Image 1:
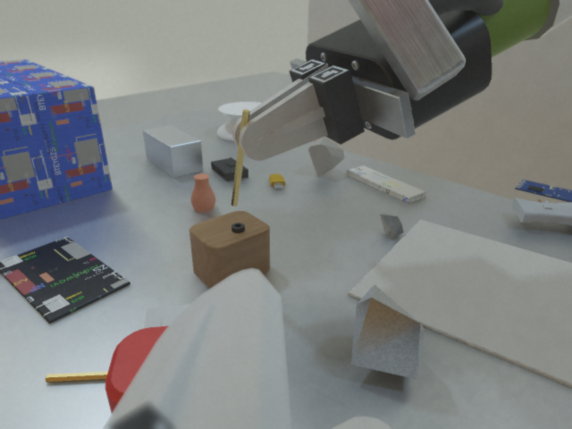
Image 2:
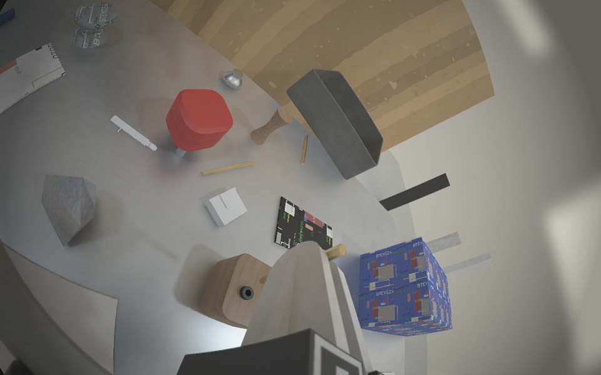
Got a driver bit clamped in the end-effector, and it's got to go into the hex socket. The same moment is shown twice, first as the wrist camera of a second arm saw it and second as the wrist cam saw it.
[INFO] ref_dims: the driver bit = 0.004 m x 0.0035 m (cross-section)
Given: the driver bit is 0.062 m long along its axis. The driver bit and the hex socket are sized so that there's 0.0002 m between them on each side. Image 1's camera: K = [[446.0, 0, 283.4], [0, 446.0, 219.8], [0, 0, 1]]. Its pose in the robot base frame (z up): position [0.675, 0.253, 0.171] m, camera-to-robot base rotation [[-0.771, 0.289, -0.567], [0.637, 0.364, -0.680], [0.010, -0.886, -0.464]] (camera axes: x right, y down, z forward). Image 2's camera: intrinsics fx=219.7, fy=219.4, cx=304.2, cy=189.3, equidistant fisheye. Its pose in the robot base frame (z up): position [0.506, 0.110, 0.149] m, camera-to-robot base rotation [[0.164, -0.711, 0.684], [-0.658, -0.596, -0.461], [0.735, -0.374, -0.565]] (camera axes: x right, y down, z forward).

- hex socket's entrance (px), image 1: (238, 225)
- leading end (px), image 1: (234, 205)
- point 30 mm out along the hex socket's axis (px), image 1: (236, 182)
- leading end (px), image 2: (262, 281)
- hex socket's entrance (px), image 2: (248, 292)
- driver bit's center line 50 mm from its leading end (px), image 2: (320, 258)
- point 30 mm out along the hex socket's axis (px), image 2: (281, 290)
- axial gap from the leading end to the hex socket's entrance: 17.5 mm
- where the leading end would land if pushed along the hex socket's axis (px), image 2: (245, 283)
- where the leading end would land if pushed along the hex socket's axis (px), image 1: (235, 230)

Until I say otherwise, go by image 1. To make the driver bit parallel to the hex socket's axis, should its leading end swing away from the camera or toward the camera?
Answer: toward

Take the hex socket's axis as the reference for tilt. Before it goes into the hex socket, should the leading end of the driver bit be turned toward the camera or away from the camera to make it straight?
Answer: toward

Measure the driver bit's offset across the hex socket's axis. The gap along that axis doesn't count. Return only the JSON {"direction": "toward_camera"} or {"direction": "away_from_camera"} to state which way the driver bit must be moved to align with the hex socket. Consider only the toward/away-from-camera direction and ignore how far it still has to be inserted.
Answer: {"direction": "away_from_camera"}

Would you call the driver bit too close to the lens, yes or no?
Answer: Yes

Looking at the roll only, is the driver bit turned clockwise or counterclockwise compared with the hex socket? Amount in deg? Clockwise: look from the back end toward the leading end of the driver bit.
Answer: Unclear from this view: somewhere between 44 deg clockwise and 7 deg clockwise. I'd look again from closer, or from another side.

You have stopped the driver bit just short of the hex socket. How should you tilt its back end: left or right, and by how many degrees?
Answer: Left, 8°

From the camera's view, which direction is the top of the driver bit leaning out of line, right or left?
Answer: Right
